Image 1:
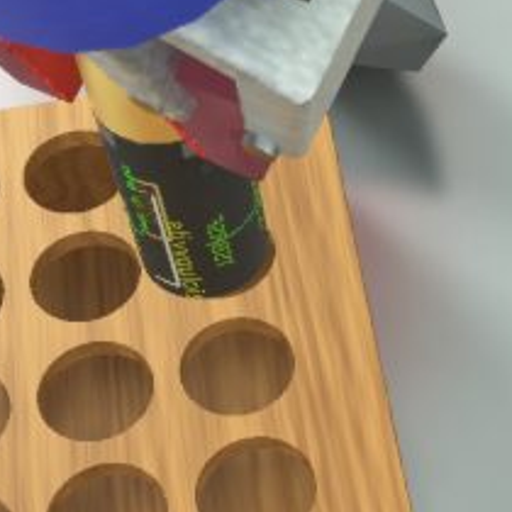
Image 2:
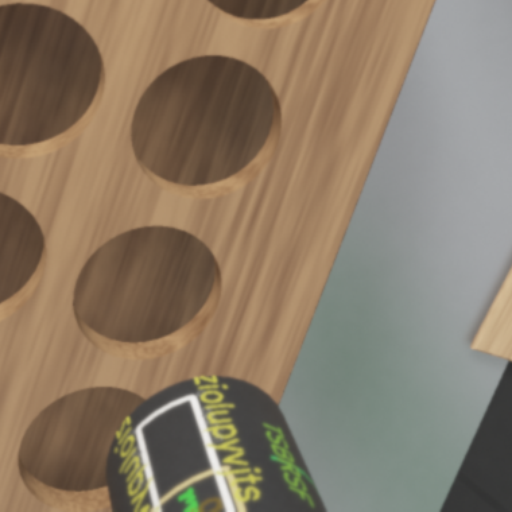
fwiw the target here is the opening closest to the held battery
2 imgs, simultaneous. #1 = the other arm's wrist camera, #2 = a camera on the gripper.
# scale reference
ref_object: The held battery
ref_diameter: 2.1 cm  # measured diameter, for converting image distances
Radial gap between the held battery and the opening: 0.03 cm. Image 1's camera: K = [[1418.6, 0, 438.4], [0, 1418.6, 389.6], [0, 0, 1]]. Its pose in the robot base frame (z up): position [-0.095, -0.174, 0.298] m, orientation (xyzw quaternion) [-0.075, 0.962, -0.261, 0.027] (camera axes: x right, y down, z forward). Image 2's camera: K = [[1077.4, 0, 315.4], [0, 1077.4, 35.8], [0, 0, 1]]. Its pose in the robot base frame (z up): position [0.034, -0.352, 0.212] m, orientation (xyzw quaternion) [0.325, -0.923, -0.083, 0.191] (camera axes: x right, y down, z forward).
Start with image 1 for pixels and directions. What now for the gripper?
It's lined up and straight, so guide it straight in.
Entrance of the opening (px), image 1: (237, 365)
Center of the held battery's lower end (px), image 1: (205, 247)
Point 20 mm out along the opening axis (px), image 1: (221, 305)
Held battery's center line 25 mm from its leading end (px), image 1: (179, 147)
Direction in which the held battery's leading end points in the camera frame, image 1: [0.01, 0.50, 0.86]
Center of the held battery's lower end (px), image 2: (198, 455)
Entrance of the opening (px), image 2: (148, 293)
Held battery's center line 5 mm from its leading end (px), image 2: (207, 484)
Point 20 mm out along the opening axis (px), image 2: (173, 371)
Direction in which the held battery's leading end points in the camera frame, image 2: [-0.30, -0.28, 0.91]
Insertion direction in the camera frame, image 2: [-0.30, -0.28, 0.91]
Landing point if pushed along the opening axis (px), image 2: (147, 293)
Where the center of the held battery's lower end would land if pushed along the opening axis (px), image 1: (236, 365)
